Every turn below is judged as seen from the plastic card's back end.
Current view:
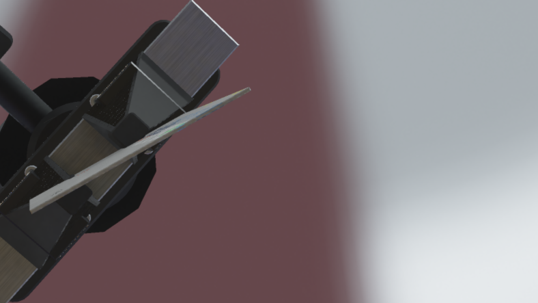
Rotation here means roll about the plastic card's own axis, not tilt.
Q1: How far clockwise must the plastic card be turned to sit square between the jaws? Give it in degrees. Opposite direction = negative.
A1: 19

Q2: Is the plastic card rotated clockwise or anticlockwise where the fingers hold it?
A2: anticlockwise
